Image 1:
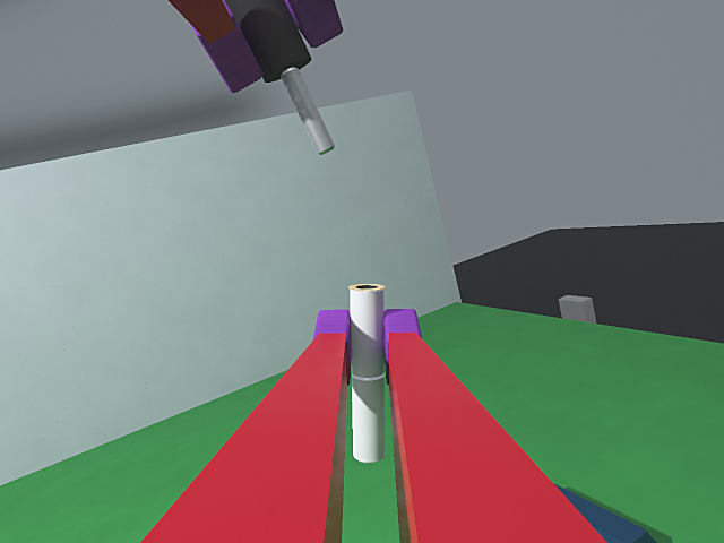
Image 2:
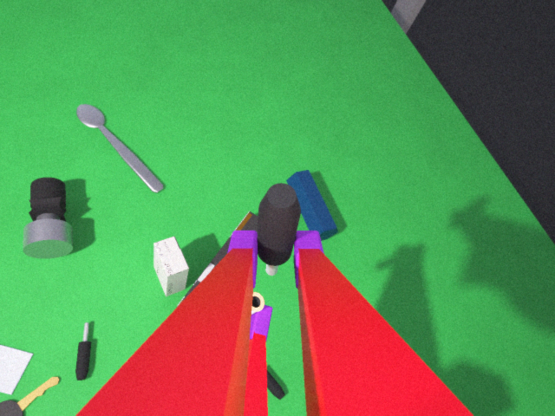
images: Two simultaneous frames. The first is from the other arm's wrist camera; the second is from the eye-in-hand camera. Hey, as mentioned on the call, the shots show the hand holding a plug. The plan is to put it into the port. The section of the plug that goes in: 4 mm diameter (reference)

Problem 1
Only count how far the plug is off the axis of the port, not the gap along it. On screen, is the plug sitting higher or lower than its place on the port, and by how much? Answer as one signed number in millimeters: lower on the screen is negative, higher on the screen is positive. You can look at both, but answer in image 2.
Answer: +2.0 mm
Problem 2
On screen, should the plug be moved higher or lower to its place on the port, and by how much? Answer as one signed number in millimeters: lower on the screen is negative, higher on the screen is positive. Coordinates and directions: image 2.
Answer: -2.0 mm
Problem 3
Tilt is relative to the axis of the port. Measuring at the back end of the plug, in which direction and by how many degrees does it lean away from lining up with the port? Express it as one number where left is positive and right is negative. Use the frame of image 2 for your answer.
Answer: +25°
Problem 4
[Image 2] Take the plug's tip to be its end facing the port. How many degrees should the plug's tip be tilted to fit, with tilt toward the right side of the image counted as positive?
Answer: -25°
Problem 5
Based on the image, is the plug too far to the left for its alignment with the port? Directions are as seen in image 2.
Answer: Yes
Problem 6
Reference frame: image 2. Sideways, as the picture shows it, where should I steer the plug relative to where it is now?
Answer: Further right
